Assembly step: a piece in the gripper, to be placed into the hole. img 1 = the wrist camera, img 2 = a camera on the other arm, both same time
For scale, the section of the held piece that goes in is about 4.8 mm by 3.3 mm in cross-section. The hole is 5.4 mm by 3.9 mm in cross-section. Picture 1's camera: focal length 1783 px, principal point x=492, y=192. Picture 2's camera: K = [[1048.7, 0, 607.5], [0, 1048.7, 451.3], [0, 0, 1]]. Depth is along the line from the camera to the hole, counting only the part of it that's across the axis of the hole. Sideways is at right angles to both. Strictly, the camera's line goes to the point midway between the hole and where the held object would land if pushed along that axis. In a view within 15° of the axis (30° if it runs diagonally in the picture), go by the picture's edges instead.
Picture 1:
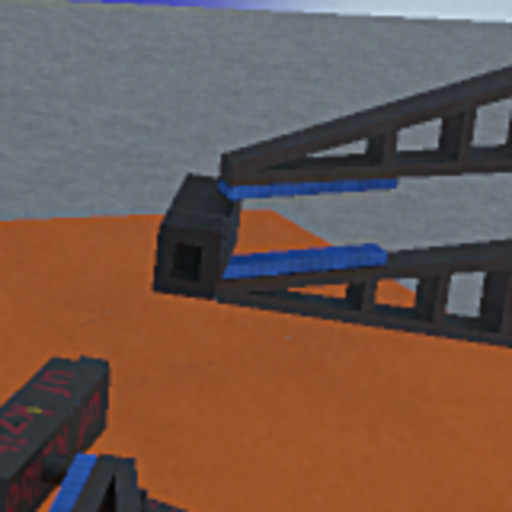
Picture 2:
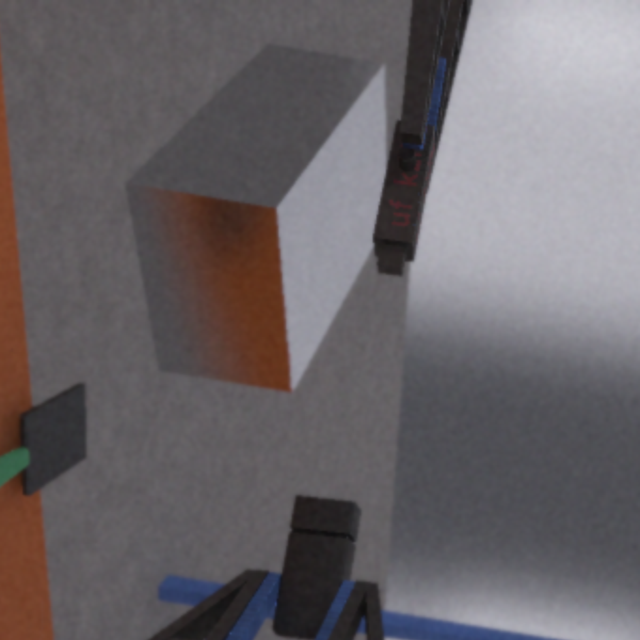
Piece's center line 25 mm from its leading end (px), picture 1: x=6, y=471
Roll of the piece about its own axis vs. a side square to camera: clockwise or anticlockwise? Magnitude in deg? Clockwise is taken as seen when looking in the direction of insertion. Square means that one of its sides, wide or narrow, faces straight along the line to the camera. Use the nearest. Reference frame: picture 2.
Unclear from this view: probably between 23 degrees clockwise and 12 degrees anticlockwise. A closer look or another angle would help.
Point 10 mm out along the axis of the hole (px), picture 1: x=174, y=288
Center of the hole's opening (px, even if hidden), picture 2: x=329, y=503
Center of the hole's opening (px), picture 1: x=186, y=262
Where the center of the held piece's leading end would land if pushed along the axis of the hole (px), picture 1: x=166, y=237
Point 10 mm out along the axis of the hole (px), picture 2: x=338, y=449
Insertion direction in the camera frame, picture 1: [0.00, -0.31, 0.95]
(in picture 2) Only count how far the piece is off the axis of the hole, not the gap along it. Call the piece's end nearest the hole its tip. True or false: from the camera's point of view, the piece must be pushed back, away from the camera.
False
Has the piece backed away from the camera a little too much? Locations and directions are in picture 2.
Yes
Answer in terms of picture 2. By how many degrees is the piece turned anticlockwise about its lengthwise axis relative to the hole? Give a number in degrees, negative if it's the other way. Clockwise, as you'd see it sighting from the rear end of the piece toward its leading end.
1
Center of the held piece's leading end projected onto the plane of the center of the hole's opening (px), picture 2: x=350, y=508
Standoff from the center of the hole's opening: 46.8 mm
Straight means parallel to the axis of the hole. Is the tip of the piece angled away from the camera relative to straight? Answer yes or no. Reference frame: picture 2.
no
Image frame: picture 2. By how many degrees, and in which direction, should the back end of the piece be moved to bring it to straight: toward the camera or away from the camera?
8°, toward the camera
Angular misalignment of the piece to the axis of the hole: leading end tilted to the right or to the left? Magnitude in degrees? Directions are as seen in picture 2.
Left, 2 degrees
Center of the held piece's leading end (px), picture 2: x=389, y=270
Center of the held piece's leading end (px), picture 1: x=94, y=376
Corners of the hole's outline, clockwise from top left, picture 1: x=174, y=242, x=202, y=246, x=198, y=282, x=170, y=278
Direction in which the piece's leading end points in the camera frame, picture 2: [-0.08, 0.92, -0.39]
